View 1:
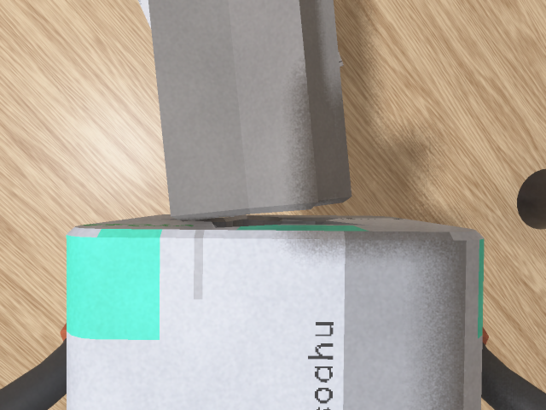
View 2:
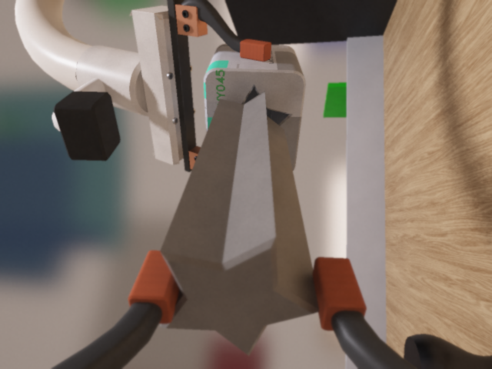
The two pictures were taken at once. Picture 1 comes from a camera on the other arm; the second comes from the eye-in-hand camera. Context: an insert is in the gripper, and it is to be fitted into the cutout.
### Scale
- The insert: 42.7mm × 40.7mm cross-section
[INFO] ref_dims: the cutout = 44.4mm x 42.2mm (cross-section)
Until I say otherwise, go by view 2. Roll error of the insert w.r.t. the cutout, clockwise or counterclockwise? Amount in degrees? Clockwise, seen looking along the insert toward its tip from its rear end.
Clockwise, 24°

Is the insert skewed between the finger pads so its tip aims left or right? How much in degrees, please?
0°

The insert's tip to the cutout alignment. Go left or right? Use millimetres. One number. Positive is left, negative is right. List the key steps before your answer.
Tip at x=247, y=123, cutout at x=252, y=124
Gap along the axis ≈ 2.1 mm
Pushed straight in, it lands at x=247, y=122
Its miss has a component of 4.8 px left
Scale that way ≈ 1.63 px/mm
Offset = 4.8 / 1.63 = 2.9 mm
Final answer: -2.9

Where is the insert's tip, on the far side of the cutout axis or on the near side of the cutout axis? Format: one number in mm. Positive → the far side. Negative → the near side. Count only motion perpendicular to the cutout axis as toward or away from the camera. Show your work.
View 2: tip at x=247, y=123, cutout at x=252, y=124
View 1: tip at x=259, y=211, cutout at x=266, y=220
Let g be the gap along the axis, d the offset away from view 2's camera, and s the offset to the right in view 2
s ≈ -3.0 mm
In view 2 it looks -0.5 mm out along the axis: 0.42 g + 0.91 d + 0.02 s = -0.5
In view 1 it looks 1.9 mm out along the axis: 1.0 g + 0.06 s = 1.9
Solving: g = 2.1 mm, d = -1.4 mm
Final answer: -1.4

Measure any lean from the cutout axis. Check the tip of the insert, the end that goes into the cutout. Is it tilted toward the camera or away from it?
Away from it

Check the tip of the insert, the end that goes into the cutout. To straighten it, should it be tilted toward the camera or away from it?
Toward the camera
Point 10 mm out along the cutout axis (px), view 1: x=266, y=177
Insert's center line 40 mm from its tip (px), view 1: x=241, y=32
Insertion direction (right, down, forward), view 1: [-0.01, 1.00, 0.02]
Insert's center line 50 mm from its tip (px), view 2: x=244, y=158
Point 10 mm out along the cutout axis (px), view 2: x=252, y=132
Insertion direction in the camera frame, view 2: [0.03, -0.58, 0.81]
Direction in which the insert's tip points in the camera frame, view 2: [0.03, -0.49, 0.87]
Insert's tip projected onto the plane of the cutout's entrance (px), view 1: x=259, y=220

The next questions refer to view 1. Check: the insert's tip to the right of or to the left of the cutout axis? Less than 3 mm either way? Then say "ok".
ok

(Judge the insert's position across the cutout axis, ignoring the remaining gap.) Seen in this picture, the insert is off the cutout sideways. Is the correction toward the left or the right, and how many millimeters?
Toward the right, 1.6 mm
